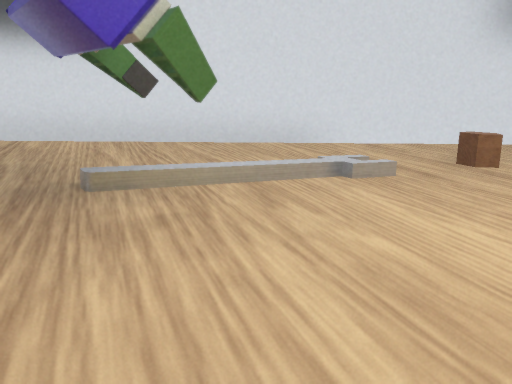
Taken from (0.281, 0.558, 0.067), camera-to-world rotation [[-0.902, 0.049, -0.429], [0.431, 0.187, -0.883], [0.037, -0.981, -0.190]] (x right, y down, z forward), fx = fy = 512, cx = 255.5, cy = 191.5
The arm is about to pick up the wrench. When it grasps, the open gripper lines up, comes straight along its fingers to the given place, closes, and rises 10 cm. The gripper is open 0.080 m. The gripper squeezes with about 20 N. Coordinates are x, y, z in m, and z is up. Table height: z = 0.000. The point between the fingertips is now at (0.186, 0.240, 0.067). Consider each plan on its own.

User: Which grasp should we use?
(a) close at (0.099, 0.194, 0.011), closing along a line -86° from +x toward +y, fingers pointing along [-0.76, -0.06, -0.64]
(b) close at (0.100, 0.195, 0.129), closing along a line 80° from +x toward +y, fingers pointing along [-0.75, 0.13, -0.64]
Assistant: (a)
